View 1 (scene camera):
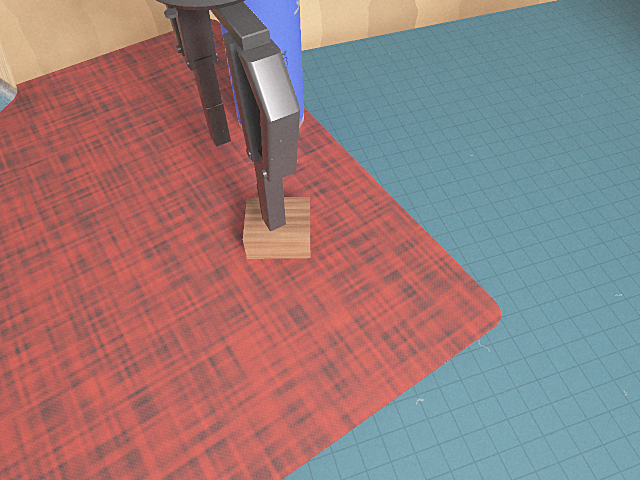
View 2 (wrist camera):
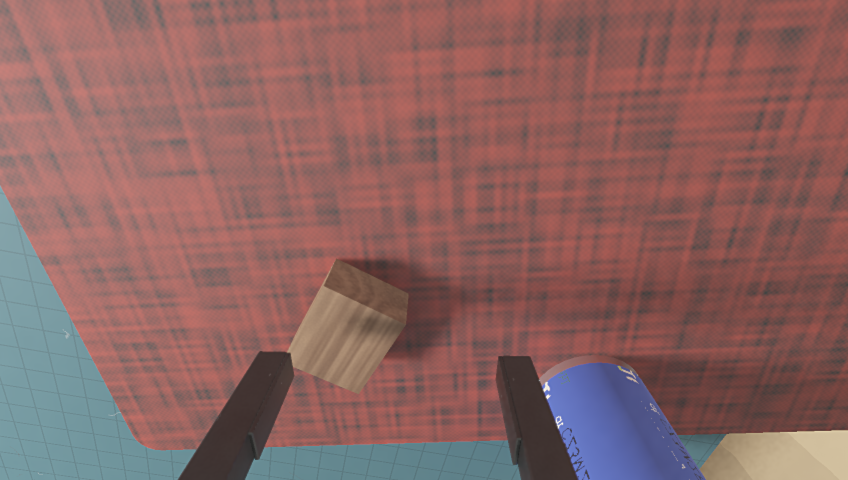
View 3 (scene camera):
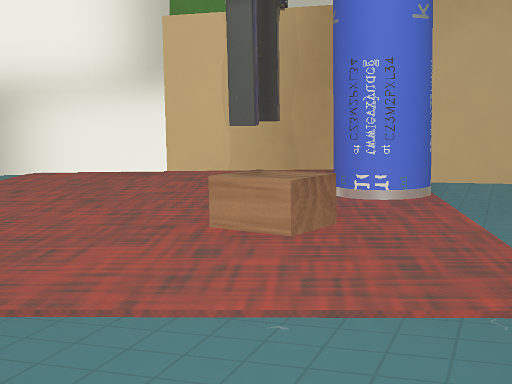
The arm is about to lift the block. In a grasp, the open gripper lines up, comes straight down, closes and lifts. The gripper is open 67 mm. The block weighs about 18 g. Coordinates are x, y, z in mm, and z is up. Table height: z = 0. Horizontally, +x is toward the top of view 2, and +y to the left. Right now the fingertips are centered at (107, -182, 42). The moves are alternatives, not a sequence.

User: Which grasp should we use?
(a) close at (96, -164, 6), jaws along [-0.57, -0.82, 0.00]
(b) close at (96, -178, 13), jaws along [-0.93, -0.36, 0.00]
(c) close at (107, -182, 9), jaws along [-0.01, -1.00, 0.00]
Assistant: (a)
